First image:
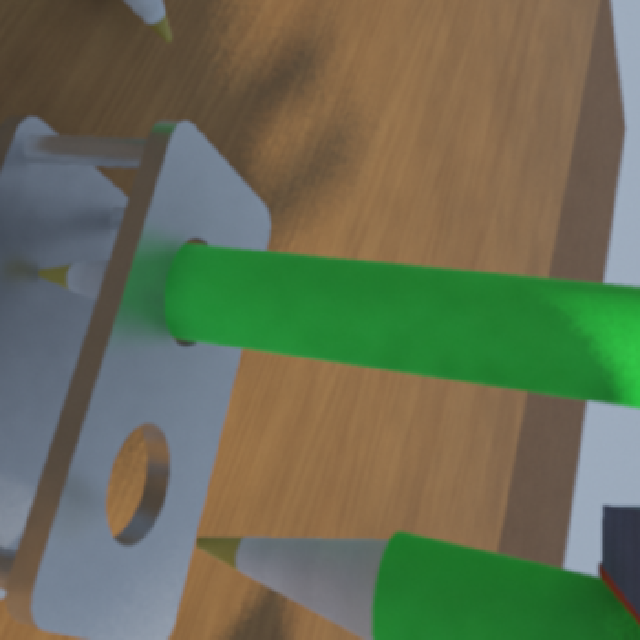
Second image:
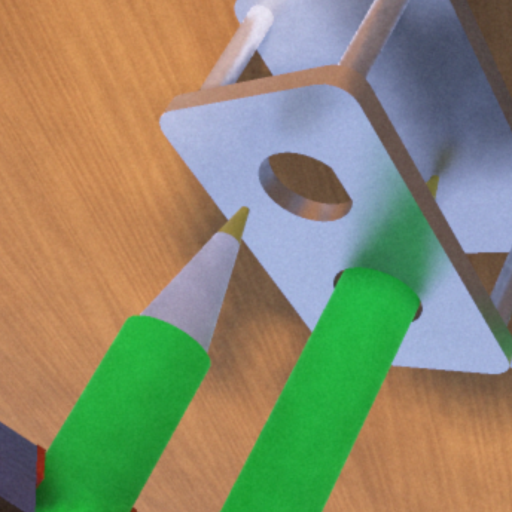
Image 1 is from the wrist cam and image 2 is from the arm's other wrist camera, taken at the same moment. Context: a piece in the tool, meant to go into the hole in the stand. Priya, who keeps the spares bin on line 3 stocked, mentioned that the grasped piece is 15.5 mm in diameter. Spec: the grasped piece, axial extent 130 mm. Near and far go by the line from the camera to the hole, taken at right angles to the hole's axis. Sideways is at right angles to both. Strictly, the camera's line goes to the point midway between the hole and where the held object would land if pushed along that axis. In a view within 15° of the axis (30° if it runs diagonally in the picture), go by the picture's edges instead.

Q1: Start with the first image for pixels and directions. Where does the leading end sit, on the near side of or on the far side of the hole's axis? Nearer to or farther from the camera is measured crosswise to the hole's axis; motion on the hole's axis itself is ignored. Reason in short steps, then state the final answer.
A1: The first image: leading end at x=198, y=542, hole at x=139, y=483
The second image: leading end at x=245, y=209, hole at x=304, y=188
Let g be the gap along the axis, d the offset away from the first image's camera, and s the offset downward in the first image
s ≈ 5.8 mm
In the first image it looks 10.3 mm out along the axis: 0.86 g + 0.51 d - 0.01 s = 10.3
In the second image it looks -7.1 mm across the axis (right is positive): -0.63 d - 0.78 s = -7.1
Solving: g = 9.6 mm, d = 4.1 mm
Answer: Far side
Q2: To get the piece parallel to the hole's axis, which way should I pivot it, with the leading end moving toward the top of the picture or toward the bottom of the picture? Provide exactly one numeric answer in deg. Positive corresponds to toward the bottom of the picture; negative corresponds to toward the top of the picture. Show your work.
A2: Leading end at x=198, y=542
30 mm back along its center line: x=397, y=594
If it were straight, that would be at x=397, y=594
The difference has a component of 0.0 px toward the bottom of the picture
At about 8.35 px/mm, that's 0.0 / 8.35 = 0.0 mm
Its tail end leans asin(0.0 / 30) = 0° that way
Answer: 0
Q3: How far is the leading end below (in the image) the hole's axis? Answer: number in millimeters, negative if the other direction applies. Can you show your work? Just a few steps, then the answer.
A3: Leading end at x=198, y=542, hole at x=139, y=483
Gap along the axis ≈ 9.6 mm
Pushed straight in, it lands at x=143, y=527
Its miss has a component of 41.7 px toward the bottom of the picture
Scale that way ≈ 7.2 px/mm
Offset = 41.7 / 7.2 = 5.8 mm
Answer: 5.8
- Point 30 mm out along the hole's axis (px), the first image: x=326, y=528
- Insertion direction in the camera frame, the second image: [0.50, -0.80, 0.34]
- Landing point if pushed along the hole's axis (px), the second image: x=269, y=168
